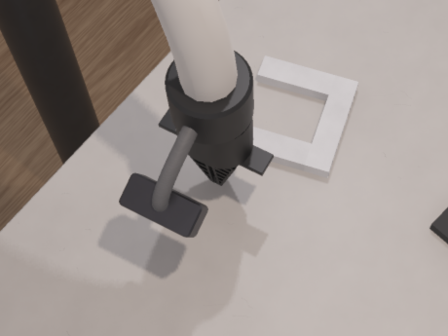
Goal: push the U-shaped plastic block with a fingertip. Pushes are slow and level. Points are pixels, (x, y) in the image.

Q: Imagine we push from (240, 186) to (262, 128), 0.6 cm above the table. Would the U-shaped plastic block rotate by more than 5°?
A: Yes.
